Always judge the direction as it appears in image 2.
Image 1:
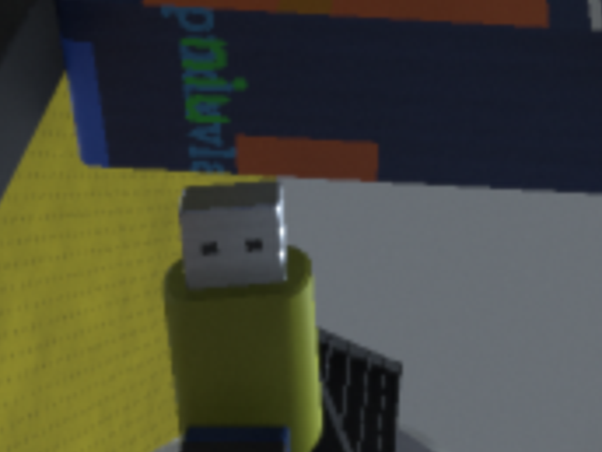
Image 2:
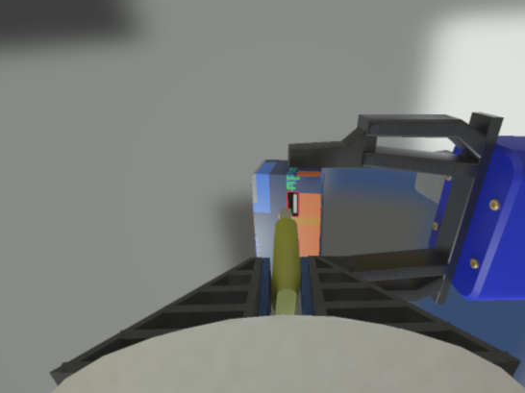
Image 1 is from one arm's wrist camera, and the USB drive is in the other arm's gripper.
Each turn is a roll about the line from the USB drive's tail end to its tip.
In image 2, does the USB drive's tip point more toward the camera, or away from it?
Away

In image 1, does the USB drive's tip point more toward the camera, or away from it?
Toward
